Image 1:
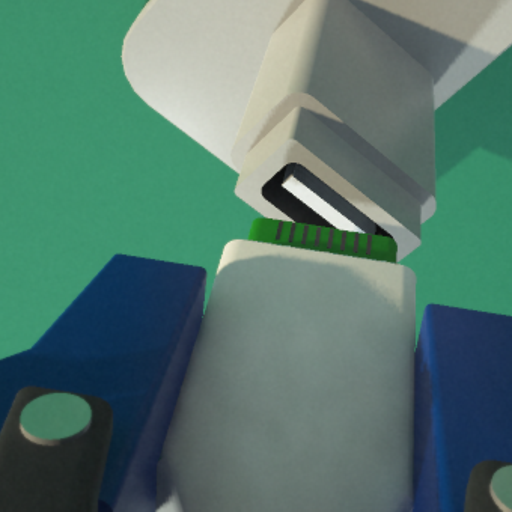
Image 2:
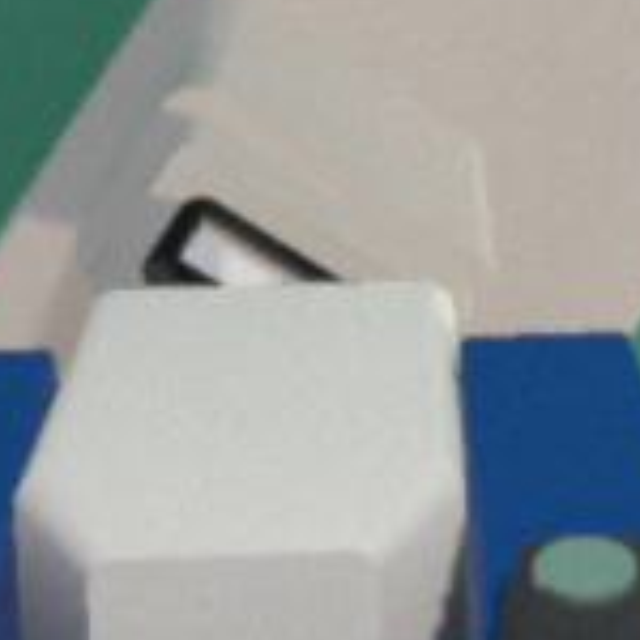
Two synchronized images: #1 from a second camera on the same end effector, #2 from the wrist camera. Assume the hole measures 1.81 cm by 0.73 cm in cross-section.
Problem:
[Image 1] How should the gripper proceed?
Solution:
Roll the gripped workpiece 35° clockwise, as seen from its back end. Then guide it straight in.
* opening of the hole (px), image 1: (328, 217)
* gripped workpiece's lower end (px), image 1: (322, 247)
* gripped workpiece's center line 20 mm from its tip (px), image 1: (302, 374)
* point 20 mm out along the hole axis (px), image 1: (310, 331)
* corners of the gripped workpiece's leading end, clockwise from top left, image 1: (252, 214), (399, 237), (390, 279), (248, 257)
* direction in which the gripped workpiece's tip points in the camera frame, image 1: [0.09, -0.54, 0.84]
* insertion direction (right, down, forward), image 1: [0.09, -0.54, 0.84]
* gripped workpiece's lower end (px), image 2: (279, 335)
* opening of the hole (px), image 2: (281, 305)
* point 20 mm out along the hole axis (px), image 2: (264, 415)
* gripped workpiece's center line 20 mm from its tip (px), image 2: (261, 453)
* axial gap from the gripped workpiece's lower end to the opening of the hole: 6 mm
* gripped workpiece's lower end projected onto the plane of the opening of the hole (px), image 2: (283, 305)
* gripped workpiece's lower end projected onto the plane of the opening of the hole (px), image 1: (327, 217)
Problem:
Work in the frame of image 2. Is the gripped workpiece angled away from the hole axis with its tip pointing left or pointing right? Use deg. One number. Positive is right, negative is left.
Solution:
0
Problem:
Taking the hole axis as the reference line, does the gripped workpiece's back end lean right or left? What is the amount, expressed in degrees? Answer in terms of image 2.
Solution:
0°
